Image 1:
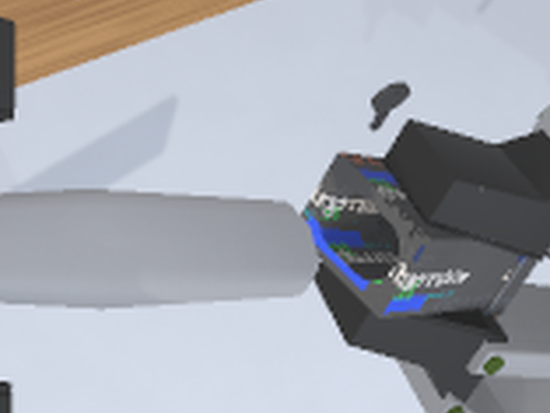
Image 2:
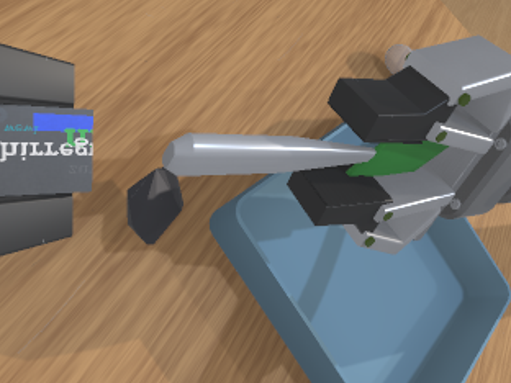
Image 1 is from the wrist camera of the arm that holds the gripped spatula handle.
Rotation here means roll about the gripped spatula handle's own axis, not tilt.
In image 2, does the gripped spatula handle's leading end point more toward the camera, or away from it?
toward
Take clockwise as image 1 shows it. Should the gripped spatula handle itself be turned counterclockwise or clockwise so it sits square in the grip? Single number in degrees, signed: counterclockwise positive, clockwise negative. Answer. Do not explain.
-20
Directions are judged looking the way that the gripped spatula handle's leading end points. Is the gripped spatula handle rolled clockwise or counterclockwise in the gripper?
counterclockwise
